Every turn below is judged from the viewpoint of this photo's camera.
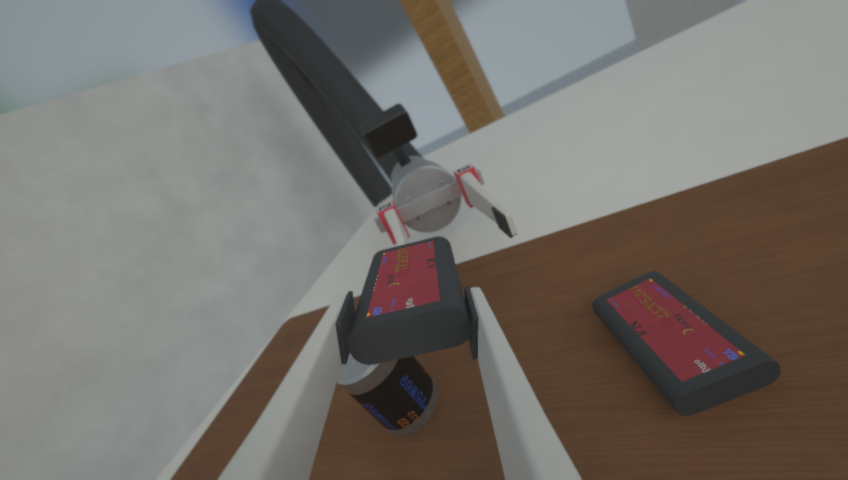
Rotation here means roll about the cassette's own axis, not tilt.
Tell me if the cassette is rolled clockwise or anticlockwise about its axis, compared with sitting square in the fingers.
anticlockwise
